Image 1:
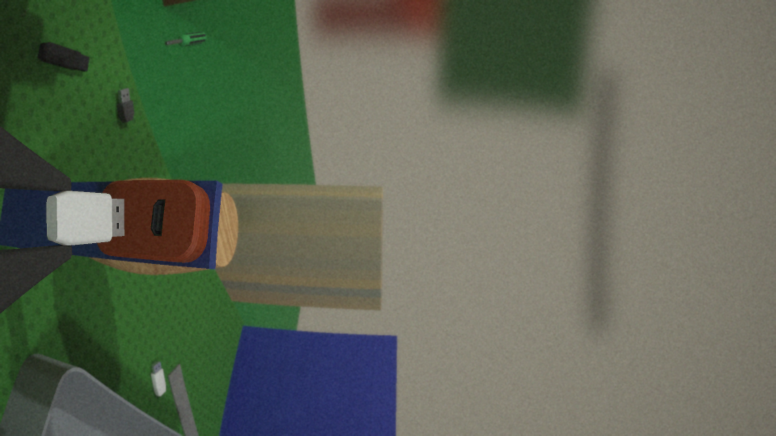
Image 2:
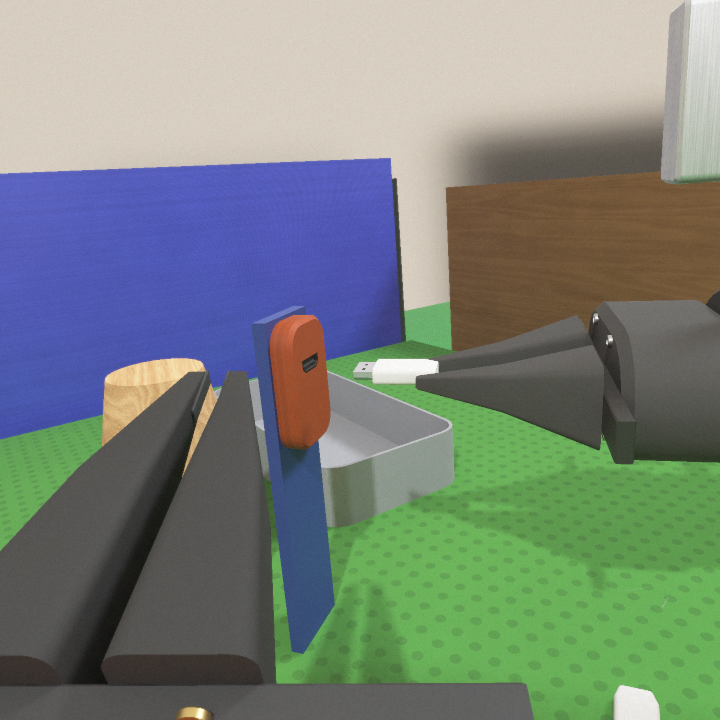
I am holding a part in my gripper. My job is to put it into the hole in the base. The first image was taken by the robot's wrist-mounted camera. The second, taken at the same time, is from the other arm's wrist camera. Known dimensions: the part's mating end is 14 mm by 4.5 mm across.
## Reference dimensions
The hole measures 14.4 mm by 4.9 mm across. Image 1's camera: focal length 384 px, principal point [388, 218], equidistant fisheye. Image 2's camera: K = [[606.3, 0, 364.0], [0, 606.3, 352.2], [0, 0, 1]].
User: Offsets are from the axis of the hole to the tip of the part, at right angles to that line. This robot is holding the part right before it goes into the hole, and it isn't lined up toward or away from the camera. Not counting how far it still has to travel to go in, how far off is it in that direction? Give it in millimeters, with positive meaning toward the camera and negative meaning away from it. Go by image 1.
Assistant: -3.5 mm
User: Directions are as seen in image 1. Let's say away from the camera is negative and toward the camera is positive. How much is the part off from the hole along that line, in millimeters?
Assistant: -3.5 mm
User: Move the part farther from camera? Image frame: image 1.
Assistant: No
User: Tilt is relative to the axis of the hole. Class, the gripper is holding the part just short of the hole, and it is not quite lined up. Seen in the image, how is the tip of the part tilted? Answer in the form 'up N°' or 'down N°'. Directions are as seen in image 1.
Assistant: up 10°
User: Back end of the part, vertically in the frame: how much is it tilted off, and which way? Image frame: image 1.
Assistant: 10°, down
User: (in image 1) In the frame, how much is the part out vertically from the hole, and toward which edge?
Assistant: 4.2 mm, toward the bottom edge
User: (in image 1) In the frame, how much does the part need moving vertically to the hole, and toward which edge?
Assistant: 4.2 mm, toward the top edge
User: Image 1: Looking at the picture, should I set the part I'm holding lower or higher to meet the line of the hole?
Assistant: higher
